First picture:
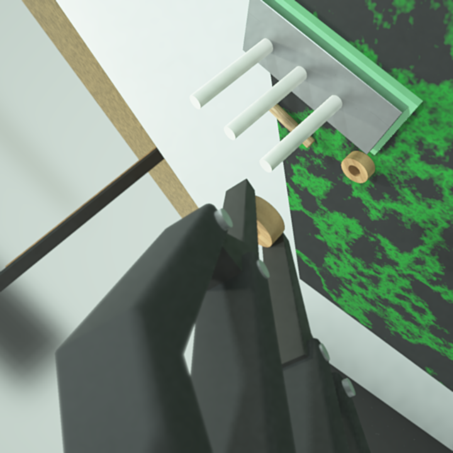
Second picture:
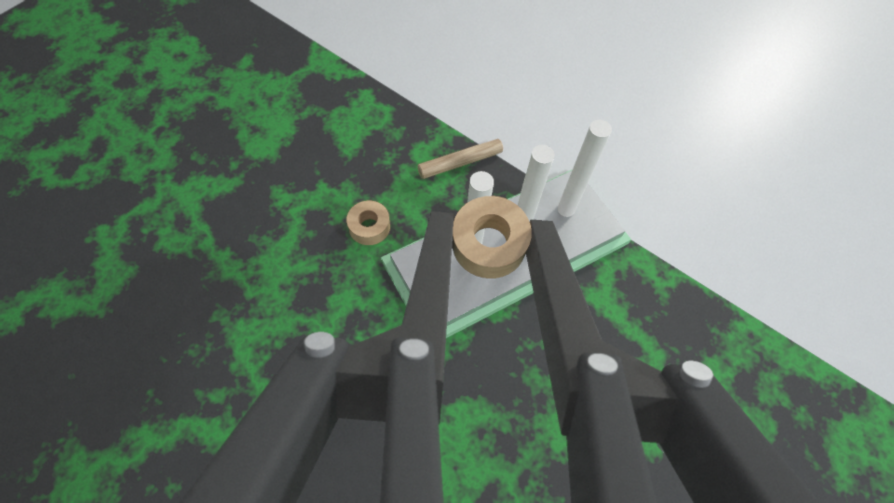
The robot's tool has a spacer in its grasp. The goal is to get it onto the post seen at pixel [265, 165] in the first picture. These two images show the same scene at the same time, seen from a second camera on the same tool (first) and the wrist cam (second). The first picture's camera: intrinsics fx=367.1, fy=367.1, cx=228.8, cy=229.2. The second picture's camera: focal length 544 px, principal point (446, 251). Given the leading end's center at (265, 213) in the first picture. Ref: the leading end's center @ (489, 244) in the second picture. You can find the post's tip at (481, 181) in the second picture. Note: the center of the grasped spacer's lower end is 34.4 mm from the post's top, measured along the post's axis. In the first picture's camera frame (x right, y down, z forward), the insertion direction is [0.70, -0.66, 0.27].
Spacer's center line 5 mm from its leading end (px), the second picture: (490, 236)
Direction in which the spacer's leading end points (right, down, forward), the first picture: [0.66, -0.67, 0.32]
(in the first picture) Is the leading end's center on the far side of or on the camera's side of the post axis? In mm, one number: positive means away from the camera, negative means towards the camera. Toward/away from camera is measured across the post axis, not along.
-41.3
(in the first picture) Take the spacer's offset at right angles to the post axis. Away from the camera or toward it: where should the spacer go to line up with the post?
Away from it
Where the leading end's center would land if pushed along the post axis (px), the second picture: (478, 294)
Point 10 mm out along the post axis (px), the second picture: (484, 164)
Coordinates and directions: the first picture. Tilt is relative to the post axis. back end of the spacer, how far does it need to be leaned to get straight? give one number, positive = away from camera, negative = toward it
+3°
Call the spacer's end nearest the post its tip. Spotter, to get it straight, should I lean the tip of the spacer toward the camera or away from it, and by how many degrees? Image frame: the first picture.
Toward the camera, 3°
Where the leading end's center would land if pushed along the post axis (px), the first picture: (321, 159)
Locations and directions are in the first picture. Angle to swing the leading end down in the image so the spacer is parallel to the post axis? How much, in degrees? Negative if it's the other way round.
2
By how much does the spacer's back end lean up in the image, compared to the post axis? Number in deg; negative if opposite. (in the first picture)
-2
